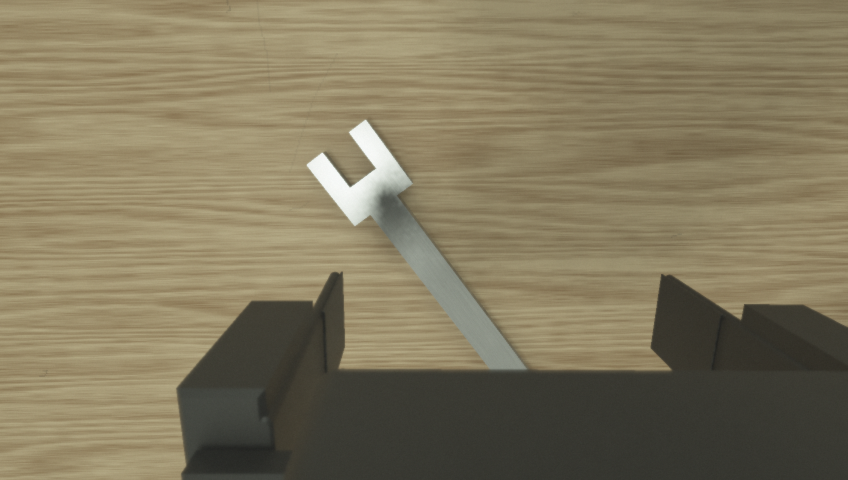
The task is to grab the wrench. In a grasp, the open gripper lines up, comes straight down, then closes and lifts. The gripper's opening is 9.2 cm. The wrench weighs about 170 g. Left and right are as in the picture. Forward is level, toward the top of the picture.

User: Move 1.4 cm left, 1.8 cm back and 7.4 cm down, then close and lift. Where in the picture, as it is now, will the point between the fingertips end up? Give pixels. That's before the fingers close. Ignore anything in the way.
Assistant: (440, 282)

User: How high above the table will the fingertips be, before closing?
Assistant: 0.5 cm

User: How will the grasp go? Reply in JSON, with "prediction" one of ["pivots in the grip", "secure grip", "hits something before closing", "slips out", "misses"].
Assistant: {"prediction": "secure grip"}

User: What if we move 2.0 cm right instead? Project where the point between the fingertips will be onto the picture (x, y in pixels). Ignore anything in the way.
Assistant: (569, 310)
